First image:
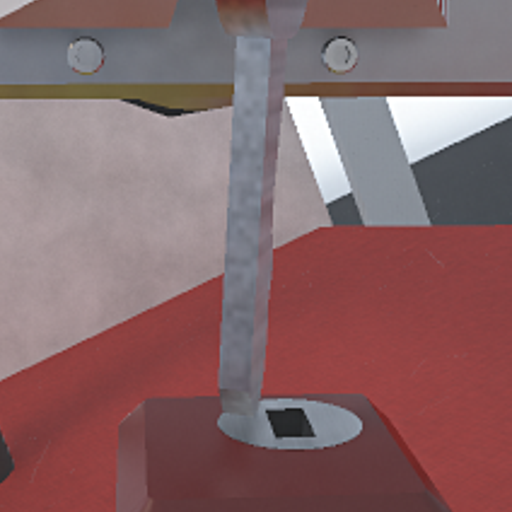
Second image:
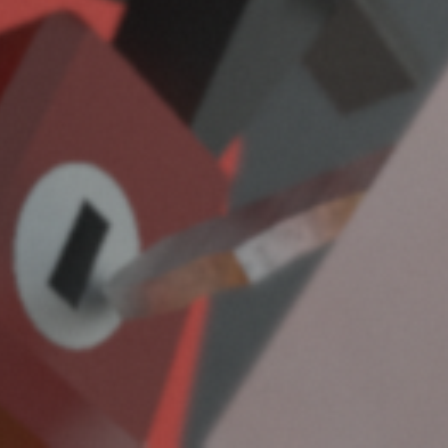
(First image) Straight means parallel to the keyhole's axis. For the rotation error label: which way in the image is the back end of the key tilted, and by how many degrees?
Right, 3°
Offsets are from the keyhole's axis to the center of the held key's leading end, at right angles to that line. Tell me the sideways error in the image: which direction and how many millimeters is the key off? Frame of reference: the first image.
Left, 4.2 mm
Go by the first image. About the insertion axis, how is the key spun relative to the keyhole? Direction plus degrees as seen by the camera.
CW 20°
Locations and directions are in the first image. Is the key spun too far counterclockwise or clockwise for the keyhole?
Clockwise
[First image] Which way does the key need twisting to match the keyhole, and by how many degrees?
Counterclockwise, 20°
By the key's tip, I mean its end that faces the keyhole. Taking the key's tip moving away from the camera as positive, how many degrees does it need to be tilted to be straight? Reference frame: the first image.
-2°
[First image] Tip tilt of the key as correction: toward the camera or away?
As correction, the tip should be tilted 2° toward the camera.
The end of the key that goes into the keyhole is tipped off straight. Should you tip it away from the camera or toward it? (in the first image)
toward
